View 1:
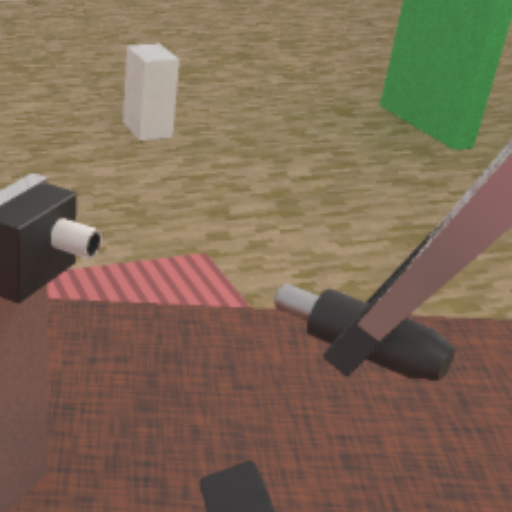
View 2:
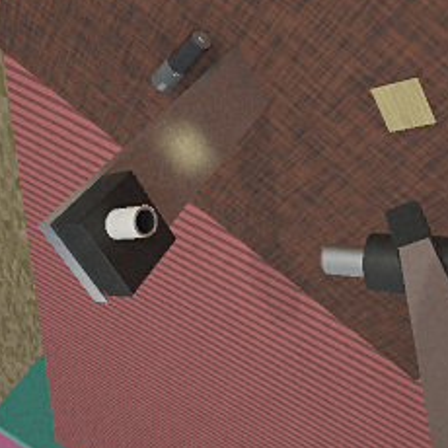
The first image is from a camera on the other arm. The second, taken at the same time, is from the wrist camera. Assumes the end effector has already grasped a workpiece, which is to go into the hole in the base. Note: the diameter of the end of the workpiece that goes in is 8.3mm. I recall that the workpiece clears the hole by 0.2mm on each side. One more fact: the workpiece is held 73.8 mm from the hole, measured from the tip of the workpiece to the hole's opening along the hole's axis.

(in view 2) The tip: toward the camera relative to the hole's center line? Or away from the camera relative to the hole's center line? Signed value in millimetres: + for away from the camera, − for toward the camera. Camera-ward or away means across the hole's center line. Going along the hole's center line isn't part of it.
-0.8
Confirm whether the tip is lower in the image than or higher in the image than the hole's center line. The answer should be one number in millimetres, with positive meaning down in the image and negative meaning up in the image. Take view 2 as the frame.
+14.6
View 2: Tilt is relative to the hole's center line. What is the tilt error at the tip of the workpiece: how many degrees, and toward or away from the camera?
5° toward the camera
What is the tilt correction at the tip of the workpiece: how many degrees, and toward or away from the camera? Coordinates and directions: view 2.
5° away from the camera
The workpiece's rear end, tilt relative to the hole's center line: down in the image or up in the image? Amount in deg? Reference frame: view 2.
Down, 6°
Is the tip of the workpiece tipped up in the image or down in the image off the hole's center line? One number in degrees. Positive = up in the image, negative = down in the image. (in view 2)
+6
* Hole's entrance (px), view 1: (93, 244)
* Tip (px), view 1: (278, 294)
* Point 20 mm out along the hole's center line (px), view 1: (141, 260)
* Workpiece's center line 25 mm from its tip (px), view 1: (354, 326)
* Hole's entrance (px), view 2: (145, 221)
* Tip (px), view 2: (324, 257)
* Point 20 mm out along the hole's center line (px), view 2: (185, 217)
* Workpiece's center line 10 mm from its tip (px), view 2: (358, 260)
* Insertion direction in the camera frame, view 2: [-0.82, 0.19, 0.54]
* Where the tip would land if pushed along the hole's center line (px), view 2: (143, 263)
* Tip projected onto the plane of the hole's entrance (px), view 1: (77, 230)
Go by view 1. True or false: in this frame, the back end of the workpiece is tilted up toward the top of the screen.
False
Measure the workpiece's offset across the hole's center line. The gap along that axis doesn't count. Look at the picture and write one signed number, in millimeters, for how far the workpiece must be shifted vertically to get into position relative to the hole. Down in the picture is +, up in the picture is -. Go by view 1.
+3.0 mm
